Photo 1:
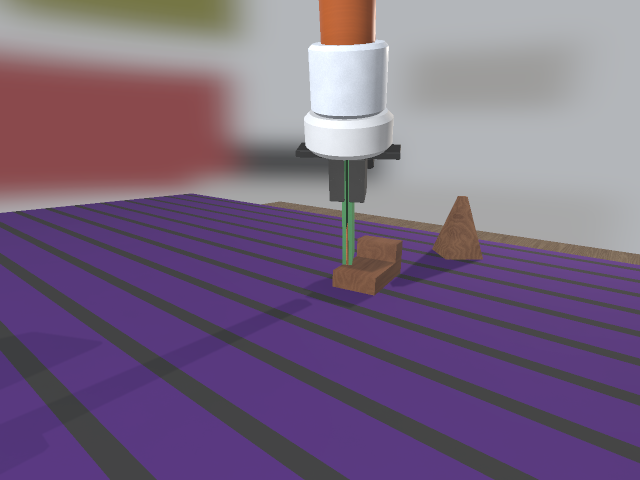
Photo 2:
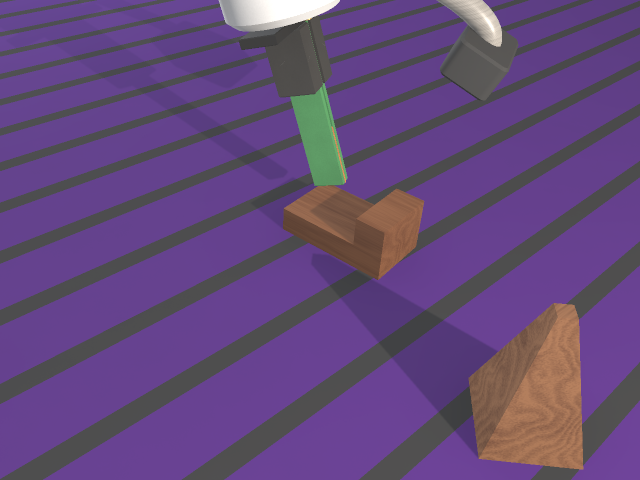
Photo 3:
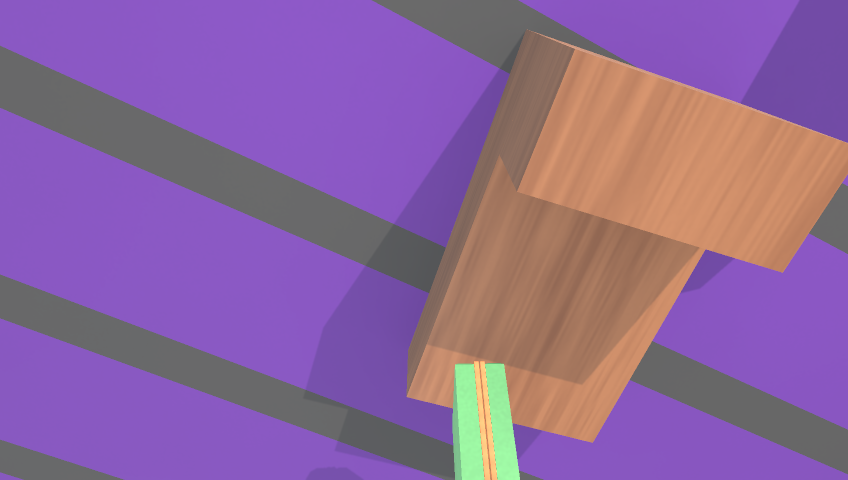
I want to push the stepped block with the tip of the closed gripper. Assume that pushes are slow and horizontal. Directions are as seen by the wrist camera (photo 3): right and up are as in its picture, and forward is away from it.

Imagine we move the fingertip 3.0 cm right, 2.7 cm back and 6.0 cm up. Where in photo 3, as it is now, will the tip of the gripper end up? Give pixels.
[693, 45]

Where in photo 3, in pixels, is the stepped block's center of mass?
[581, 235]

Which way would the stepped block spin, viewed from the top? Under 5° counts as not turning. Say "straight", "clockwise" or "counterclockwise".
clockwise

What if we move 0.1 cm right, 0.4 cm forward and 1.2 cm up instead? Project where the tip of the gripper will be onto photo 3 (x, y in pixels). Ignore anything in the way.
[476, 328]
